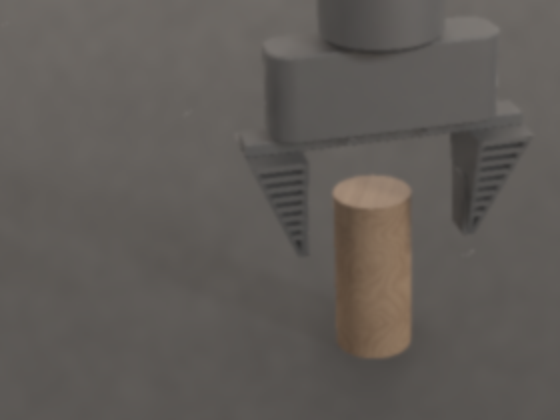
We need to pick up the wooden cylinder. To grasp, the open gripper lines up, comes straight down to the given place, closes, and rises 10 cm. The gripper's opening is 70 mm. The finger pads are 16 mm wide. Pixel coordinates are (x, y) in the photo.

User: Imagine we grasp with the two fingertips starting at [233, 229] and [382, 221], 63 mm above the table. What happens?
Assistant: A finger hits the wooden cylinder on the way in.
